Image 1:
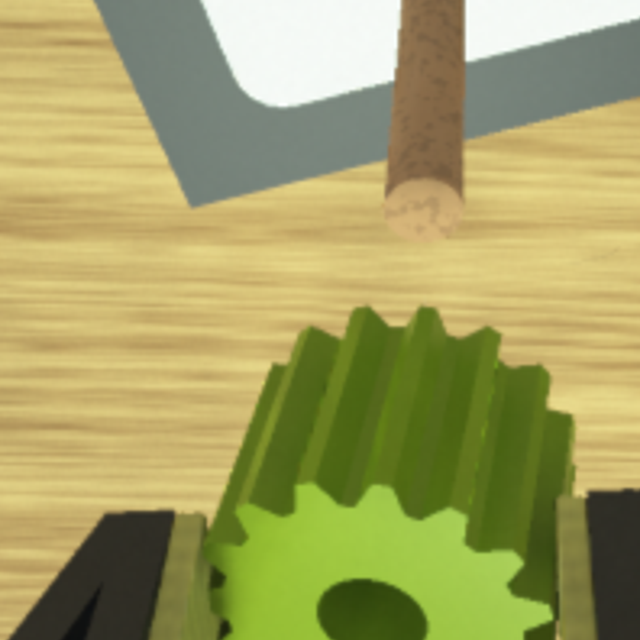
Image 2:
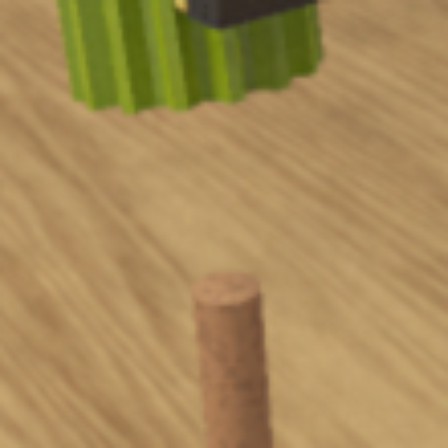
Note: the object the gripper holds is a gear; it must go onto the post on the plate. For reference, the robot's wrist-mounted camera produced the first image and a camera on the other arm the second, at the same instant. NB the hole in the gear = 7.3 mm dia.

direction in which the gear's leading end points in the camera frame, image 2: [0.12, 0.92, 0.36]
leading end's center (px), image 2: [197, 76]
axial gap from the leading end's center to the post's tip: 23 mm
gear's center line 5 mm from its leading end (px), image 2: [190, 24]
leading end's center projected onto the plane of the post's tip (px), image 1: [426, 222]
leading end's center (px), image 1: [417, 431]
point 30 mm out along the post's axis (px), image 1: [410, 497]
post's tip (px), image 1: [423, 210]
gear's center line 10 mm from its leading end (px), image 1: [389, 546]
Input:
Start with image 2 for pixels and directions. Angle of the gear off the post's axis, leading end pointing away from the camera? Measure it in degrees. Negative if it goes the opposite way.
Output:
-8
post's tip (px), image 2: [226, 287]
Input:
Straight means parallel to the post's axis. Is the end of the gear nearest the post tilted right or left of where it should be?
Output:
right
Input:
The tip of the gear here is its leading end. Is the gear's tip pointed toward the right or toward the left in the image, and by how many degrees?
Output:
Toward the right, 3°
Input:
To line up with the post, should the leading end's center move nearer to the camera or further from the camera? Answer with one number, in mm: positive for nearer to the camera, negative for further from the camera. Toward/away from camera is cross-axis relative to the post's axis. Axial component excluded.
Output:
-1
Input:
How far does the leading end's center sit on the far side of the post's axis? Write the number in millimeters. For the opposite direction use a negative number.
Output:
-1
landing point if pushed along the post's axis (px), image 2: [216, 292]
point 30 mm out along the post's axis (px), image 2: [202, 3]
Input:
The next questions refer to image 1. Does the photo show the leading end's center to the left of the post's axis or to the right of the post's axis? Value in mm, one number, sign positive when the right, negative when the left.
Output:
0
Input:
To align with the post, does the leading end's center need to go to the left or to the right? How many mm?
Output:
0 mm
